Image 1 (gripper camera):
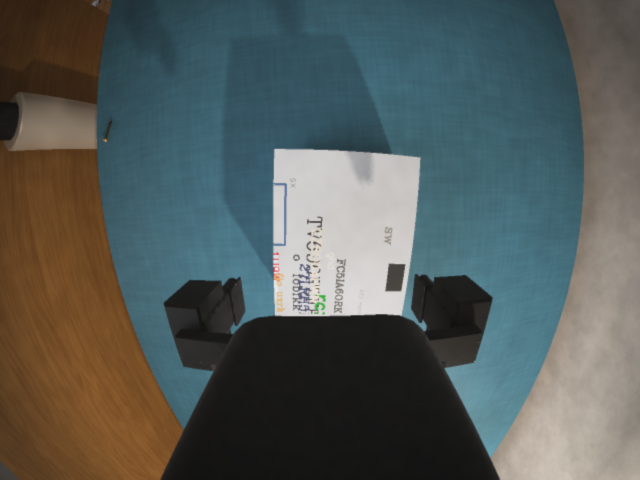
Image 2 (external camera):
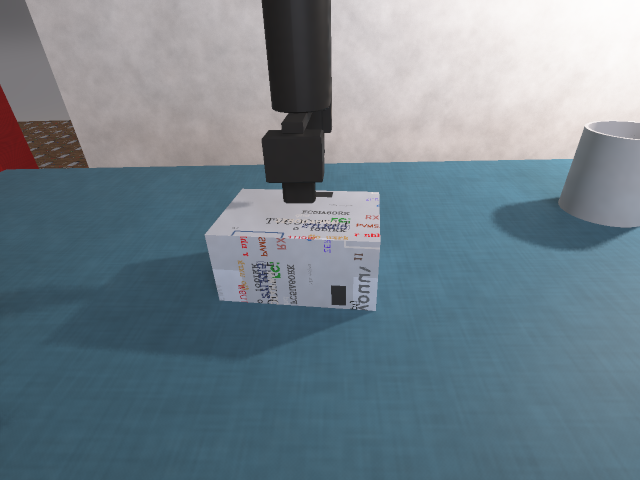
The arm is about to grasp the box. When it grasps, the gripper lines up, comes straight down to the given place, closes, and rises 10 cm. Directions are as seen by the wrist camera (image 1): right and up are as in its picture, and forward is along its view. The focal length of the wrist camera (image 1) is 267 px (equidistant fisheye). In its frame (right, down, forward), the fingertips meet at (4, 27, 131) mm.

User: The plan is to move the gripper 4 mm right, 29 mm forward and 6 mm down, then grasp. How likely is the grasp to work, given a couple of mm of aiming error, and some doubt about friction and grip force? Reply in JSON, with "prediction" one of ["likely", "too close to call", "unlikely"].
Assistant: {"prediction": "unlikely"}

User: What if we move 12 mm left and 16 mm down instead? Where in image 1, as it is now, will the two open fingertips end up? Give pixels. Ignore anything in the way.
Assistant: (224, 322) and (389, 323)

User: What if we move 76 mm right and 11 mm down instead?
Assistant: (389, 314) and (519, 300)

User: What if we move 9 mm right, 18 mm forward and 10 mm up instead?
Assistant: (266, 271) and (416, 267)

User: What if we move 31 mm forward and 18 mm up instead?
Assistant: (256, 256) and (396, 253)

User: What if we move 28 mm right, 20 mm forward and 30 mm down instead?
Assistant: (301, 338) and (440, 330)

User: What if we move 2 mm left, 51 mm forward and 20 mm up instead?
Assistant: (260, 251) and (385, 248)

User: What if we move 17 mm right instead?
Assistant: (275, 295) and (441, 290)

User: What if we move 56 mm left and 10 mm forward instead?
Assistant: (163, 286) and (304, 289)
